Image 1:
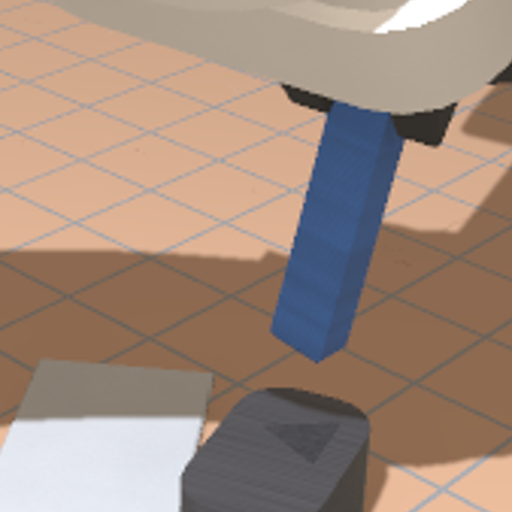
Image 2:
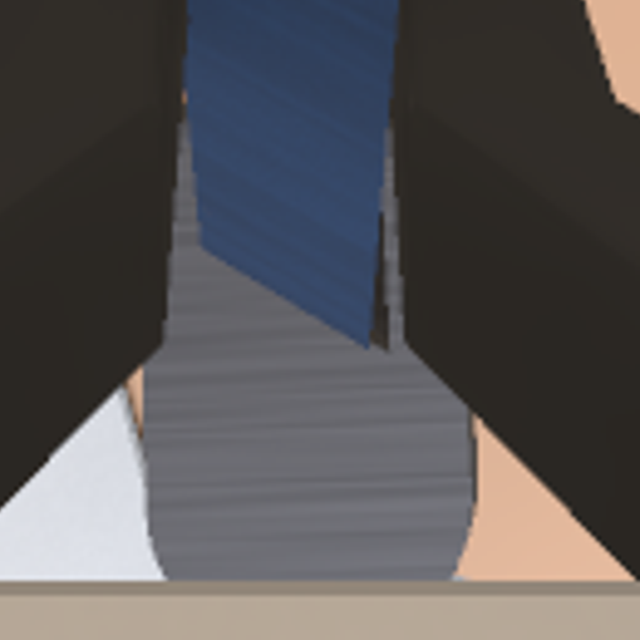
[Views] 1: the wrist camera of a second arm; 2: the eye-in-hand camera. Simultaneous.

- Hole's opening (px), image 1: [305, 437]
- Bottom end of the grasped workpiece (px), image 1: [310, 350]
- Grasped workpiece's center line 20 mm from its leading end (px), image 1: [338, 249]
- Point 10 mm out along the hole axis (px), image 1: [308, 394]
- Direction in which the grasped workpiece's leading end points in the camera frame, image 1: [-0.24, 0.90, 0.36]
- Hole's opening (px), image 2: [333, 256]
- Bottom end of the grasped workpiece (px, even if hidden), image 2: [311, 251]
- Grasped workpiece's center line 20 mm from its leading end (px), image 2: [312, 156]
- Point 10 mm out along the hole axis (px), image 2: [323, 253]
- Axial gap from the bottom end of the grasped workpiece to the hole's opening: 0.0199 m
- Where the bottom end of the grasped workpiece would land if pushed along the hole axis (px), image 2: [332, 256]
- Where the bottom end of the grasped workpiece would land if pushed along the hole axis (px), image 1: [305, 437]

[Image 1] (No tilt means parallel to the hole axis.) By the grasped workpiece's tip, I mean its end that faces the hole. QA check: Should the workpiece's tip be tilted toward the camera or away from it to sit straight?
The tip should be tilted 14° away from the camera.

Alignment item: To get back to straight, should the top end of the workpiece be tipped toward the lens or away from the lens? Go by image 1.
The top end should be tipped 14° toward the lens.

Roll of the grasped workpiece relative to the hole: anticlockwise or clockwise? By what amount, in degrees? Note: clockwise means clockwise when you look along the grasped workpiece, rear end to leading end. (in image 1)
1° clockwise

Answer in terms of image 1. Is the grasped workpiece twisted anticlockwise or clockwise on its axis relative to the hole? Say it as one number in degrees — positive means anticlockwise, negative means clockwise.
-1

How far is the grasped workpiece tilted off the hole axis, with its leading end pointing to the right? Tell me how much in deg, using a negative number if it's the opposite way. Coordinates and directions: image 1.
-12

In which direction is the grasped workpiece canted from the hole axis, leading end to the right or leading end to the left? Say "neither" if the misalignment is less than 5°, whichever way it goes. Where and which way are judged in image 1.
Left
